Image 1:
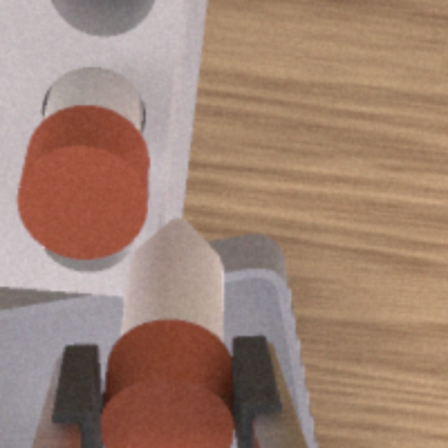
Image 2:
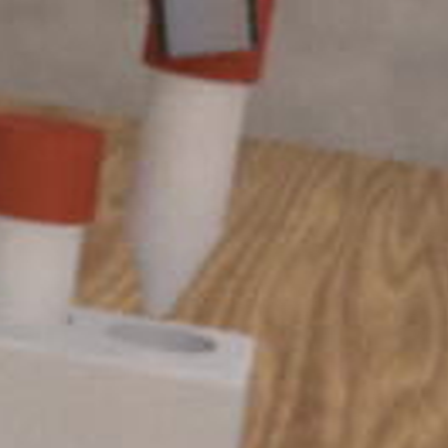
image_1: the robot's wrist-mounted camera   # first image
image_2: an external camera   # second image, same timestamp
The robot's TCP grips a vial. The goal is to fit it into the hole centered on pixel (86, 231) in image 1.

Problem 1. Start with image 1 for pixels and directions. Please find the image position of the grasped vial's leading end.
[178, 227]
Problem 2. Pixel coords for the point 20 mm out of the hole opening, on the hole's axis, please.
[79, 291]
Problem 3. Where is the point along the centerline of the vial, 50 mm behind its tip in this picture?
[168, 404]
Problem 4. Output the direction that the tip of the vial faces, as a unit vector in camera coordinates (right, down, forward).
[0.01, -0.60, 0.80]
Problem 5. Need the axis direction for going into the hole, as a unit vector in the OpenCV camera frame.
[-0.02, -0.57, 0.82]
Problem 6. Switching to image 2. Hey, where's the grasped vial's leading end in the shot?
[155, 313]
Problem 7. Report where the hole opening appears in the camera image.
[161, 338]
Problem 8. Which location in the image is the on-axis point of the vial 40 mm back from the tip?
[198, 80]
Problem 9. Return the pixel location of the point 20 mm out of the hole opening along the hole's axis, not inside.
[179, 216]
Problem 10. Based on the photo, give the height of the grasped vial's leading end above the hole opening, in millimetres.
0.2 mm
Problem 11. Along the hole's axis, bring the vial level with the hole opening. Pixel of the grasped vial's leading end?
[155, 314]
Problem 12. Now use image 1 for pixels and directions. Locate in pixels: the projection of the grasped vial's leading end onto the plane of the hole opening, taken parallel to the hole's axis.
[178, 226]
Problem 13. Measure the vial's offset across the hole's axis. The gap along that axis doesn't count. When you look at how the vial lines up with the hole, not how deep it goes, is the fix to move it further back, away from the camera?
Yes
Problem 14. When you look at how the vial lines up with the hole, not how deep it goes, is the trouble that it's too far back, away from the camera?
No
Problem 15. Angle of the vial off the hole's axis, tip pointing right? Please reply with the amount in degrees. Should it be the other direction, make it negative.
+2
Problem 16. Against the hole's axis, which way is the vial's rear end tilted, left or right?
left
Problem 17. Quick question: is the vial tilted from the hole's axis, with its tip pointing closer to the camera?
yes
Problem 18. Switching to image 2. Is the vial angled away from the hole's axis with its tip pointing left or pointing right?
left
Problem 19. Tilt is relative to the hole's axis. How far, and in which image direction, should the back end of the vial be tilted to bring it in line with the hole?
2° to the left
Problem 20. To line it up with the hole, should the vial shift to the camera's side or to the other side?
the camera's side
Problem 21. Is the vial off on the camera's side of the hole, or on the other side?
the other side
